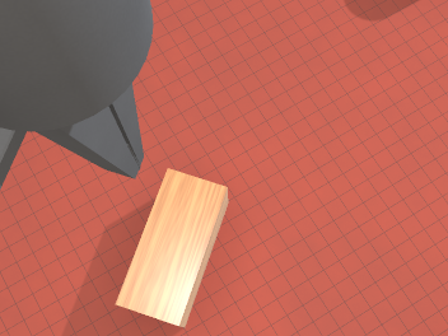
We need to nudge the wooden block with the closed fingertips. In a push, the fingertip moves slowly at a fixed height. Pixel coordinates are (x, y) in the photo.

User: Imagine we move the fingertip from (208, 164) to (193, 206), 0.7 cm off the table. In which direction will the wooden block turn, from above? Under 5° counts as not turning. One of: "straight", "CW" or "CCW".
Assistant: straight
